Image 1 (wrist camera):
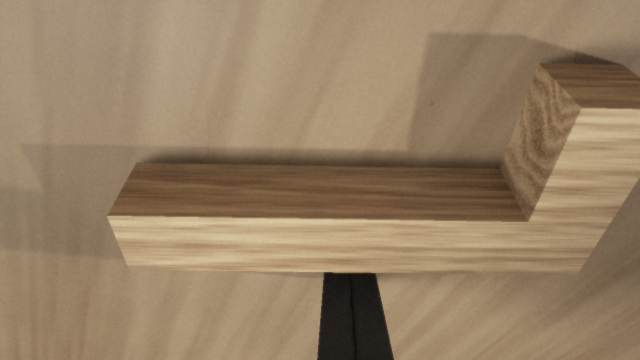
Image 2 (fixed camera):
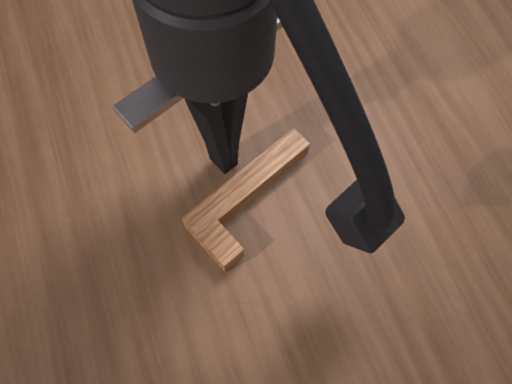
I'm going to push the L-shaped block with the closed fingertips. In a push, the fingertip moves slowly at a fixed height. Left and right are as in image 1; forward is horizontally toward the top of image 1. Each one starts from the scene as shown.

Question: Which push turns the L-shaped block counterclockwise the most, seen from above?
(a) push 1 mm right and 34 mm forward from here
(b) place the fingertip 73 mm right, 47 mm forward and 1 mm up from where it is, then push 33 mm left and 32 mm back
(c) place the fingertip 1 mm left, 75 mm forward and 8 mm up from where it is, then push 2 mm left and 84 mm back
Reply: (c)

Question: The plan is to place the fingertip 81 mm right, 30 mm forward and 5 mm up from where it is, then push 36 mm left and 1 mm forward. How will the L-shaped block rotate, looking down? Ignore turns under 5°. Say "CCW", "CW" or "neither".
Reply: neither

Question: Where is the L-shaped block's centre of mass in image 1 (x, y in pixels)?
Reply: (395, 205)

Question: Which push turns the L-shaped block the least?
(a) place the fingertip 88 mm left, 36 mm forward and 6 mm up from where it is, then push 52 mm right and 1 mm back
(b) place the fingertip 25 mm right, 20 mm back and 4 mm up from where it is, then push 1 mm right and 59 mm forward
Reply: (a)

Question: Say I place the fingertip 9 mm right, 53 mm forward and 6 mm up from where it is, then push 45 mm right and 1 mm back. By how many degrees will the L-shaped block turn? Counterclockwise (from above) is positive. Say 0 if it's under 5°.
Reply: -9
